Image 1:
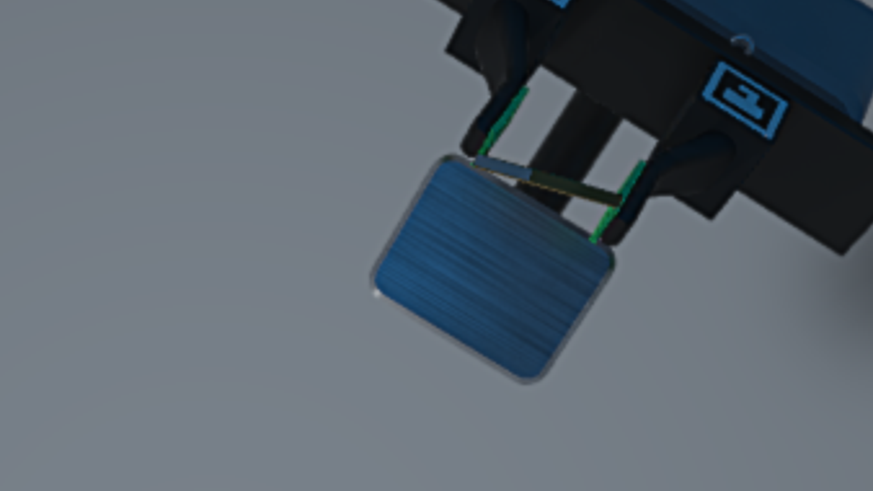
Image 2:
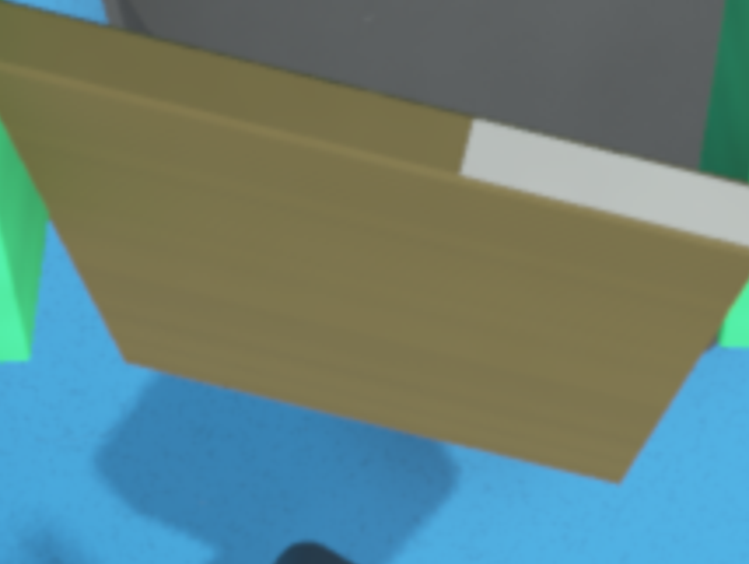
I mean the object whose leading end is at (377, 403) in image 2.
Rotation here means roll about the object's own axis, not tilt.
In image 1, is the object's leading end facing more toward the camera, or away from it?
Toward

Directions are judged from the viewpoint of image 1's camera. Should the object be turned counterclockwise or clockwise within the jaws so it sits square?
Clockwise

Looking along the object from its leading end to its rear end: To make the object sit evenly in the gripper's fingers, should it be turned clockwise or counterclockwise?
Clockwise

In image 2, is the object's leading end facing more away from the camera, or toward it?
Away
